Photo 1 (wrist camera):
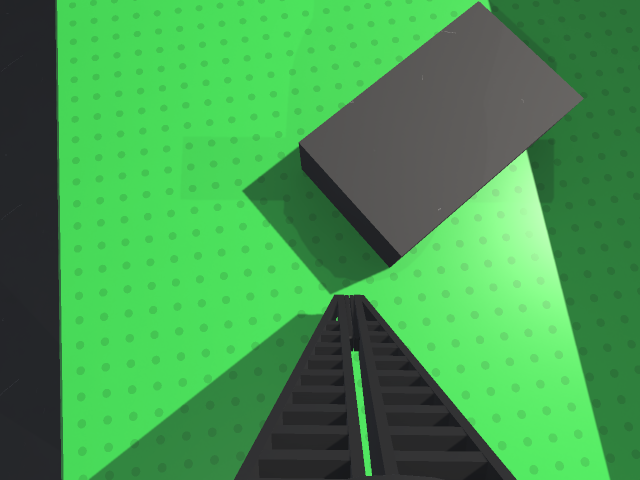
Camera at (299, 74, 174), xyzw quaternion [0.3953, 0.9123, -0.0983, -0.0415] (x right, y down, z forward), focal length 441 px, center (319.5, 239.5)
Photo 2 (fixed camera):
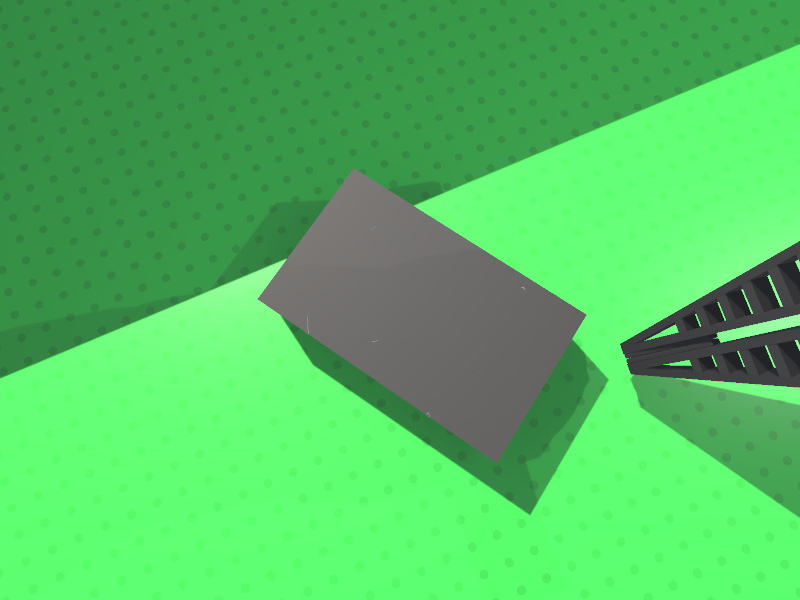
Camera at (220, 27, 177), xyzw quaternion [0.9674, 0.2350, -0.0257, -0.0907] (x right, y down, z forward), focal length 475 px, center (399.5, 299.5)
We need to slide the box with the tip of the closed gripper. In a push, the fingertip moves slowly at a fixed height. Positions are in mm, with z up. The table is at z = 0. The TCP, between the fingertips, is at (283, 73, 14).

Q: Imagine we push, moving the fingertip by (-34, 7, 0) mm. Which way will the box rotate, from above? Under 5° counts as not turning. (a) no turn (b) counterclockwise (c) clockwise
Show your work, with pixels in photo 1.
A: The push goes from (348, 301) to (425, 247).
In photo 1, it goes mostly right.
The center of mass is at (433, 136).
The push's line passes below the center of mass.
Pushing right, below the center of mass, turns it counterclockwise.
Answer: b
